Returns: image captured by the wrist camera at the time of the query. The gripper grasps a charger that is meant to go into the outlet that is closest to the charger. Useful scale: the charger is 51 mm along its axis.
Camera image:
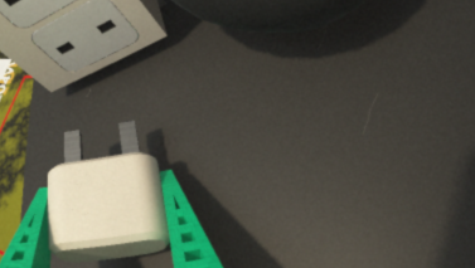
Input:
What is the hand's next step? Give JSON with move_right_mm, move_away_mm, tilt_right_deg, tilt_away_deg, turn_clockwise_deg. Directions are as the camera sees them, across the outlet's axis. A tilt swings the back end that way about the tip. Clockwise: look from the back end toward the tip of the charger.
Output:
{"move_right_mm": -3.1, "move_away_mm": -11.6, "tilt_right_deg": 0, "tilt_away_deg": 0, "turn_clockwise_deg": -22}
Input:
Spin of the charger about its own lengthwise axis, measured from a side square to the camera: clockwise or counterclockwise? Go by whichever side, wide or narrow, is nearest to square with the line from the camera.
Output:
counterclockwise
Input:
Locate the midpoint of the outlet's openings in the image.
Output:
[85, 37]
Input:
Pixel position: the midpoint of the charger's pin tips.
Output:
[99, 128]
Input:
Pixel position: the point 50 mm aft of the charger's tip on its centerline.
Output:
[110, 249]
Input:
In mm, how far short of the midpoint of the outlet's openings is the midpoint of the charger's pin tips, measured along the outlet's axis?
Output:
40.3 mm
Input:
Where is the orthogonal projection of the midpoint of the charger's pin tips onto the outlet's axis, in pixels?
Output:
[90, 112]
